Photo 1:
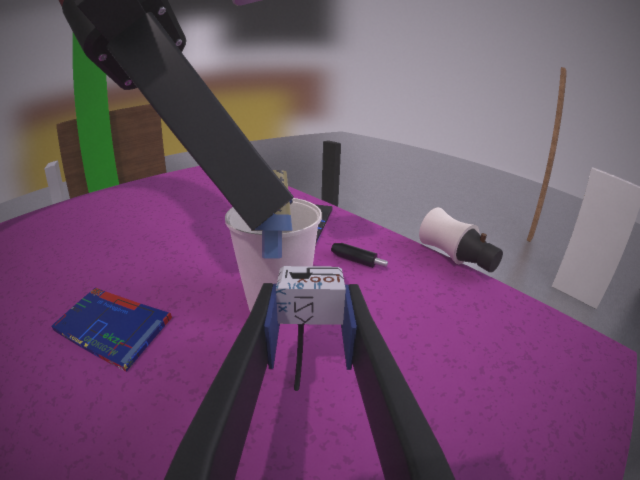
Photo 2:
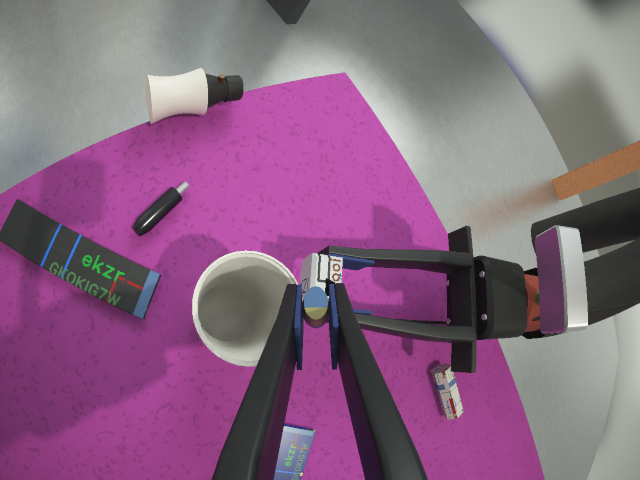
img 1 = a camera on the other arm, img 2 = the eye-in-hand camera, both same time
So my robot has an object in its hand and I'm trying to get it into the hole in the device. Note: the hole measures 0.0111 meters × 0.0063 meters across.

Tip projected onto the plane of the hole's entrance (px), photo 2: (313, 311)
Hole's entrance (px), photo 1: (300, 275)
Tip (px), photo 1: (271, 258)
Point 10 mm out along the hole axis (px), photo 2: (337, 285)
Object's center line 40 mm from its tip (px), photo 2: (315, 303)
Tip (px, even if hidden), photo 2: (316, 310)
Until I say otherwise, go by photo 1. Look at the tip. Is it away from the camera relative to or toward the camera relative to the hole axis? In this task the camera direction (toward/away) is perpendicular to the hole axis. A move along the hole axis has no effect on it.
Away
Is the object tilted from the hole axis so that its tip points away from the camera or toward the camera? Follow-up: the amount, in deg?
Toward, 21 degrees
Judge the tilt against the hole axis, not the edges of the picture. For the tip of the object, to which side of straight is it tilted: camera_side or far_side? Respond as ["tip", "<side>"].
["tip", "camera_side"]
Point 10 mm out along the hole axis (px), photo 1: (300, 255)
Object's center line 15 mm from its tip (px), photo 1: (271, 226)
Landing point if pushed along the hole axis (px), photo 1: (272, 265)
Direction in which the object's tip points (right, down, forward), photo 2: [-0.01, 0.30, 0.95]
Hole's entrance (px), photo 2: (330, 287)
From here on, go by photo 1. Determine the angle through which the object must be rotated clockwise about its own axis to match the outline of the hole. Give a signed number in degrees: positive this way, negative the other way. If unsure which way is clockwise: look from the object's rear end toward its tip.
4
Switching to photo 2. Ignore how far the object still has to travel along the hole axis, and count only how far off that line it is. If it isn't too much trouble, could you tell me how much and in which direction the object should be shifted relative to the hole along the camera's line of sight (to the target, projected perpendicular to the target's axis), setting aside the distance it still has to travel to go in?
14 mm away from the camera
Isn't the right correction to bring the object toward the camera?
No
